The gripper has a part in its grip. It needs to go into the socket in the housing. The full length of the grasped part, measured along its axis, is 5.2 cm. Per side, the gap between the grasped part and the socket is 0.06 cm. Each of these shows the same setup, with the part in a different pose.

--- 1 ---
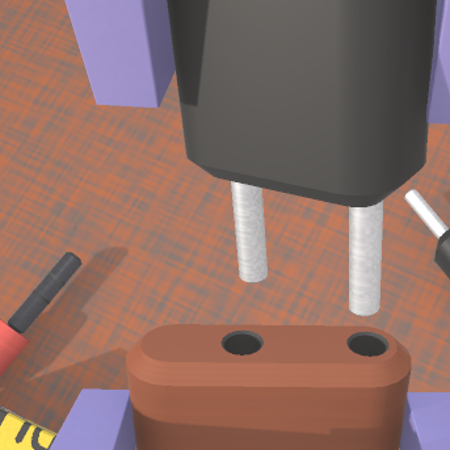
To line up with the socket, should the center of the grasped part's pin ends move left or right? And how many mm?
right, 0.1 mm

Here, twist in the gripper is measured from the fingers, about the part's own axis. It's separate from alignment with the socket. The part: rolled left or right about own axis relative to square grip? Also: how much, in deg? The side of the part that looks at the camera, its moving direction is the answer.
left, 26°

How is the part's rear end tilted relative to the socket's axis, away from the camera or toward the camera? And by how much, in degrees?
0°

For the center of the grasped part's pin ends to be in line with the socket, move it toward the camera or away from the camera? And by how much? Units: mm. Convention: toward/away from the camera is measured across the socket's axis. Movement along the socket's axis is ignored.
toward, 2.3 mm

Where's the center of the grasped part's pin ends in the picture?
(306, 293)

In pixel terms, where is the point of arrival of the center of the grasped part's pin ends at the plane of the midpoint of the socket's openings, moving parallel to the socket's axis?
(304, 334)

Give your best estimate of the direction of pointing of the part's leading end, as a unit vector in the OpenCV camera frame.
[0.05, 0.83, 0.55]

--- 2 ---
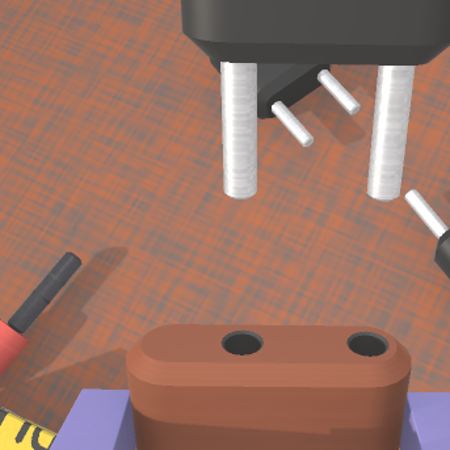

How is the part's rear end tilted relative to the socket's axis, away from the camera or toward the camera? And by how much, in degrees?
0°

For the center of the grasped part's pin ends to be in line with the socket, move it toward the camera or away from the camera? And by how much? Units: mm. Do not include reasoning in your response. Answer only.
toward, 0.3 mm

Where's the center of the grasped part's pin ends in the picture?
(311, 195)

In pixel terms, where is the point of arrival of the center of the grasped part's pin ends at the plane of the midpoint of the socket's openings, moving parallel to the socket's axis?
(305, 341)

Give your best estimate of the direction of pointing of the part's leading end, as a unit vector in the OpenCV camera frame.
[-0.02, 0.83, 0.56]

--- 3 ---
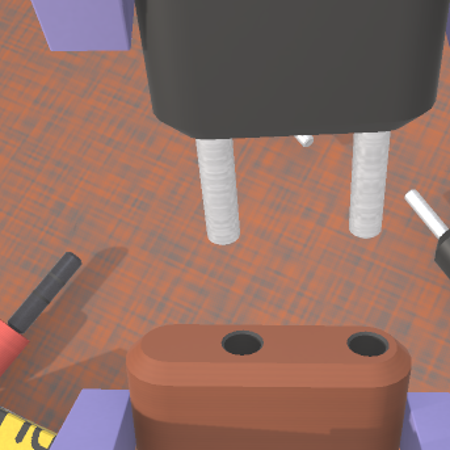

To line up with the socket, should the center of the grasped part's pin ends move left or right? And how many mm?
right, 2.1 mm

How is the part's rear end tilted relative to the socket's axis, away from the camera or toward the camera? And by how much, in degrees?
toward, 12°

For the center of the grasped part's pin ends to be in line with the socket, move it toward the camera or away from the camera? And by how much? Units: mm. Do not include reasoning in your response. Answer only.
away, 1.7 mm

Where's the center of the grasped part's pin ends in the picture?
(294, 233)

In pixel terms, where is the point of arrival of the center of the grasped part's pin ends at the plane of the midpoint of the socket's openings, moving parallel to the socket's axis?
(290, 349)

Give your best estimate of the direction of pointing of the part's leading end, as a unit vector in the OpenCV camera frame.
[0.03, 0.70, 0.71]

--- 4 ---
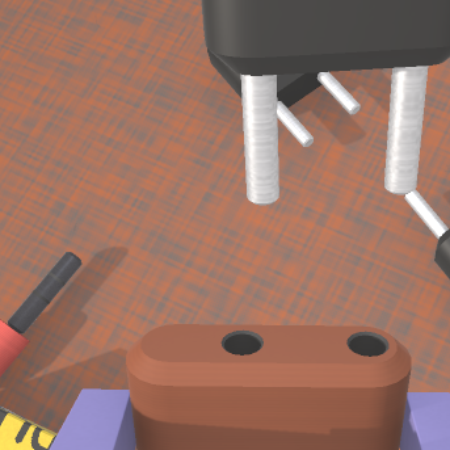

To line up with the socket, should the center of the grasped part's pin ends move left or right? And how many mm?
left, 2.7 mm

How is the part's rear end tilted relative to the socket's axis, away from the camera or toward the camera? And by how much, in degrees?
toward, 2°

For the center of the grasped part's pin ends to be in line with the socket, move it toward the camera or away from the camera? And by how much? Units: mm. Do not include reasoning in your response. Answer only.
toward, 3.2 mm

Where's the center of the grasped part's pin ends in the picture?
(332, 194)

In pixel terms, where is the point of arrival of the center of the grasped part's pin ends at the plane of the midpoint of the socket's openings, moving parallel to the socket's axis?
(323, 331)

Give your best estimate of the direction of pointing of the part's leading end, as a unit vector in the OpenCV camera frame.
[0.02, 0.81, 0.58]

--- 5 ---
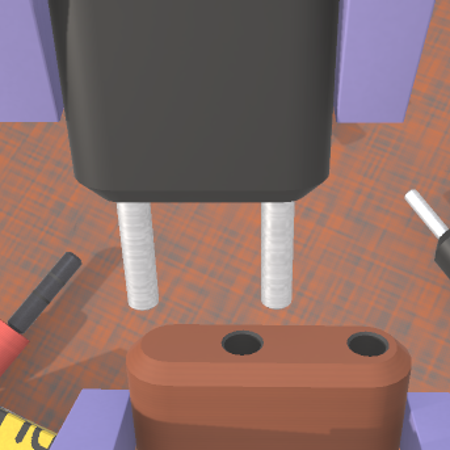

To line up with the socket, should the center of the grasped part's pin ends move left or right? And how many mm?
right, 14.0 mm

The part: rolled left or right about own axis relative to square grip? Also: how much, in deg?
0°

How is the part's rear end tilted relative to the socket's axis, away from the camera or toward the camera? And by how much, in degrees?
0°

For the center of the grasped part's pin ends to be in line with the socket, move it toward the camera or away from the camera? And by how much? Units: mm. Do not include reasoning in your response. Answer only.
away, 1.0 mm

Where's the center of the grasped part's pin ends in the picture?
(210, 303)

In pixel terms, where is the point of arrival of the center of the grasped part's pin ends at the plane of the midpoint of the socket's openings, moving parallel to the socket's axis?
(212, 346)

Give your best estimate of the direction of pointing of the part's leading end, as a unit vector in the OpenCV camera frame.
[-0.02, 0.83, 0.56]

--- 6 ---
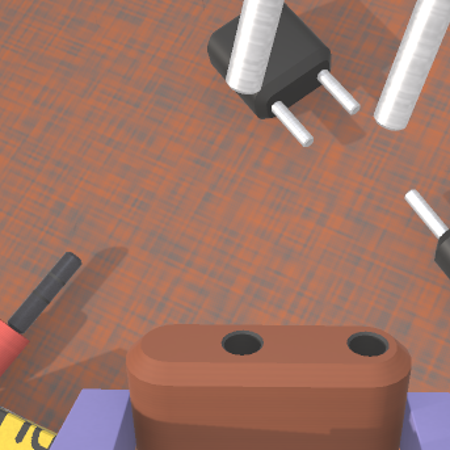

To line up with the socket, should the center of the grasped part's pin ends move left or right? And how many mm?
left, 0.1 mm

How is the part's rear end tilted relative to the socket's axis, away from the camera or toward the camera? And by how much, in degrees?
toward, 6°

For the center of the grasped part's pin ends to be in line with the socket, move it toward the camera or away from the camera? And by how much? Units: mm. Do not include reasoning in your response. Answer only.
toward, 0.5 mm

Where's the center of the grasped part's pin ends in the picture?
(316, 106)

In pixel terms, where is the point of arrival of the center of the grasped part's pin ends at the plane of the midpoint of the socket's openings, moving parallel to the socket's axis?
(306, 341)

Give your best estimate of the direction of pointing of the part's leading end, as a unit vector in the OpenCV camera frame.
[-0.26, 0.73, 0.63]
